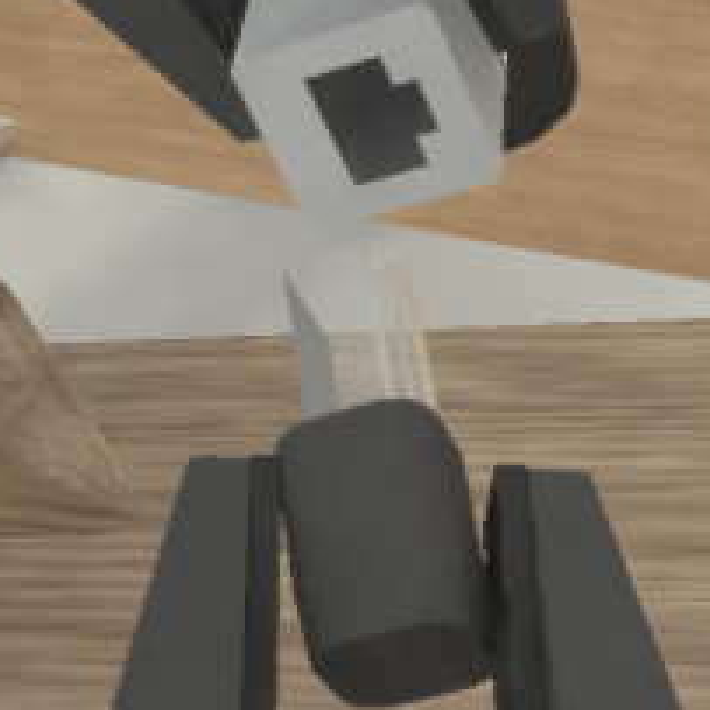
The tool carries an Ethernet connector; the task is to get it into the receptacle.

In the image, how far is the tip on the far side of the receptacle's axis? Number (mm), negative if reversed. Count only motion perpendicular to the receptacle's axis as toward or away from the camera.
+3.4
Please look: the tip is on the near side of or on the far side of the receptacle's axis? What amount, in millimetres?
Far side, 3.4 mm
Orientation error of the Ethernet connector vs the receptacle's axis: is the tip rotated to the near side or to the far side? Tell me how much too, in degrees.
Near side, 15.1°
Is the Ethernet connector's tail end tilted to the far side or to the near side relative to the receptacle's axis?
Far side
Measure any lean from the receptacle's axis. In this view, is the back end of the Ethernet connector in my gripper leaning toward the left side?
No
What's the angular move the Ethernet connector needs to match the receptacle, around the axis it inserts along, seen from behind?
3.7 degrees counterclockwise
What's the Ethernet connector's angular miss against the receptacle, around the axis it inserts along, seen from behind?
3.7 degrees clockwise
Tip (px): (343, 293)
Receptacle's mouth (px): (367, 123)
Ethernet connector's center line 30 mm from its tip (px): (397, 623)
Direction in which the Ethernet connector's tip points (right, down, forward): [-0.10, -0.85, 0.51]
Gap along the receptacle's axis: 19.8 mm
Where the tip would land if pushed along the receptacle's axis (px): (364, 154)
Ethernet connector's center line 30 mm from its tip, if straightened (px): (304, 561)
